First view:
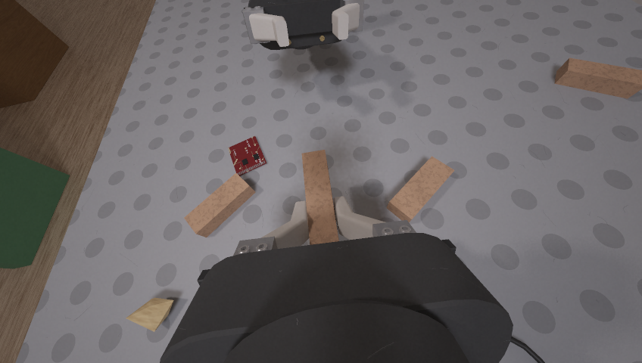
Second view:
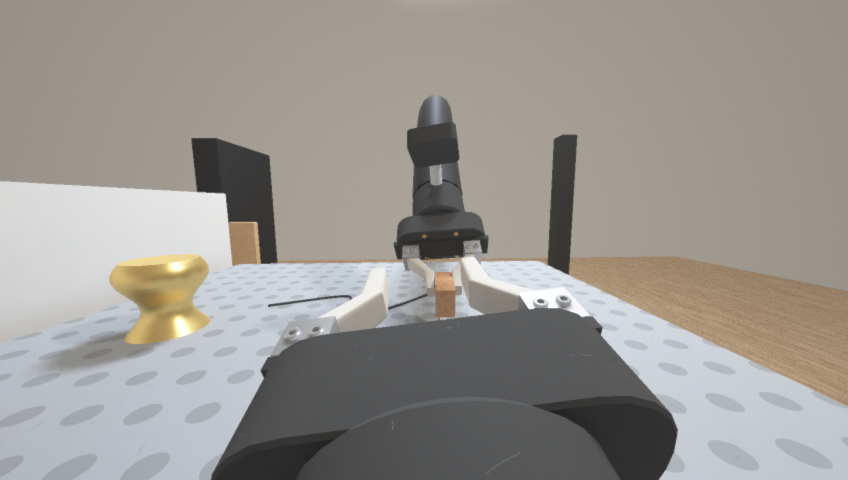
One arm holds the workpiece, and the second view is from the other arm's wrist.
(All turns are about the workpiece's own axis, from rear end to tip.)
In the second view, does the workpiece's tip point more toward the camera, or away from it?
toward
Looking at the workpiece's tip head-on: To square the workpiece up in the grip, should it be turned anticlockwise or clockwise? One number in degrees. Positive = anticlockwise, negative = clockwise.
4
